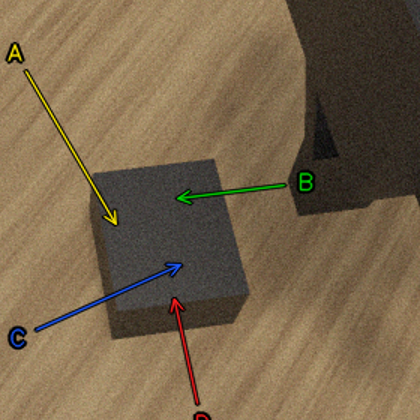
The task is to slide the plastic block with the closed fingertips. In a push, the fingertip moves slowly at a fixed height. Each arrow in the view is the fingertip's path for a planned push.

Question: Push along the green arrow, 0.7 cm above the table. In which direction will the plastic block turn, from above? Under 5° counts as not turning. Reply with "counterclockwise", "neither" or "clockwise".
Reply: counterclockwise
